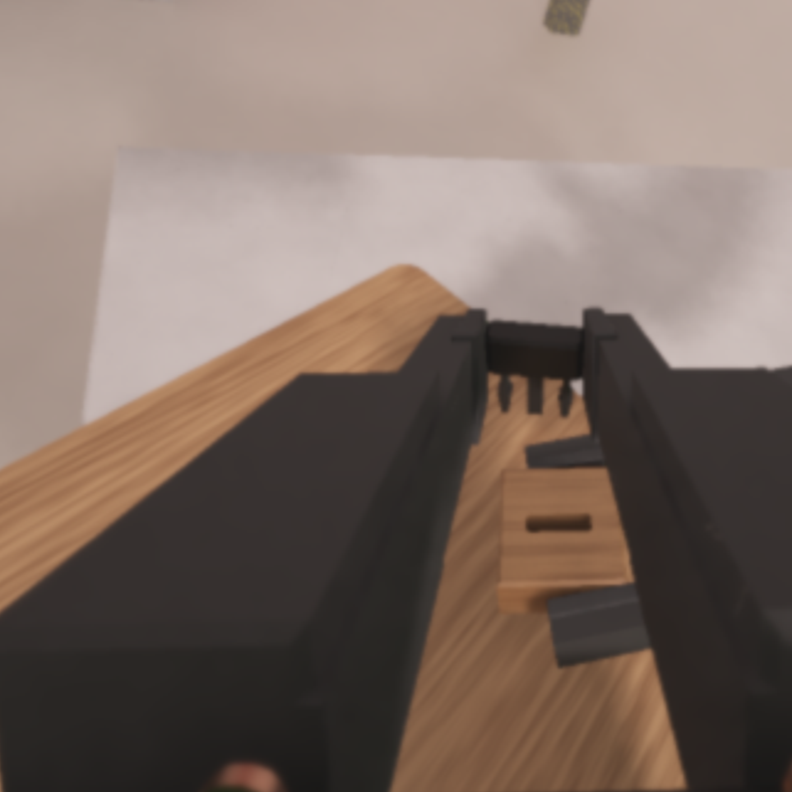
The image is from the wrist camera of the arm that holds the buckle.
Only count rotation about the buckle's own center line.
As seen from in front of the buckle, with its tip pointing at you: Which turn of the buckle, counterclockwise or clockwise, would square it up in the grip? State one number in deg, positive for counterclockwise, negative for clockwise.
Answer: -7
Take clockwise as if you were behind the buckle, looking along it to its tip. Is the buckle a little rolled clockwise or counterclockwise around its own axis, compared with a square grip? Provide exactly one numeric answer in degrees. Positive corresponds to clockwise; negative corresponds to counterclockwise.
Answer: 7
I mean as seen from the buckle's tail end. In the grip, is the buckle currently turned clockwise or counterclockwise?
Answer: Clockwise
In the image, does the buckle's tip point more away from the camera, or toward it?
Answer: Away
